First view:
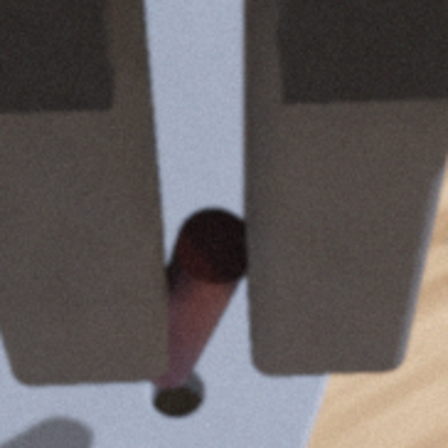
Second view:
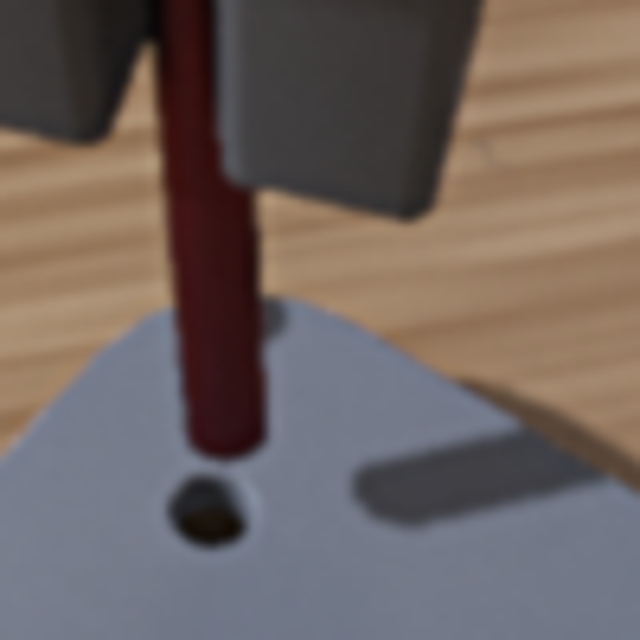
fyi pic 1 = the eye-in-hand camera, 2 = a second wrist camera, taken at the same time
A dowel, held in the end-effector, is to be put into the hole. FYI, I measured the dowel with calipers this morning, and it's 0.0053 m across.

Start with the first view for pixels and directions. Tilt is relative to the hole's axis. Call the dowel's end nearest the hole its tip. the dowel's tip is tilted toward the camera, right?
no
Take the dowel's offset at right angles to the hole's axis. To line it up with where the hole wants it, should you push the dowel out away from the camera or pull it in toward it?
Push out
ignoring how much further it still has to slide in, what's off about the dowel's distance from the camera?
it's too close
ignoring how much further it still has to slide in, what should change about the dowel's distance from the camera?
make it farther
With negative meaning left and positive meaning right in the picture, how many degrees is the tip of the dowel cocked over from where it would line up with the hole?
-7°
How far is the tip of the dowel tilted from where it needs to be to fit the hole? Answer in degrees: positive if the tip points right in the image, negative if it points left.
-7°
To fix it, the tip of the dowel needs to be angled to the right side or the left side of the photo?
It needs to be angled to the right side.
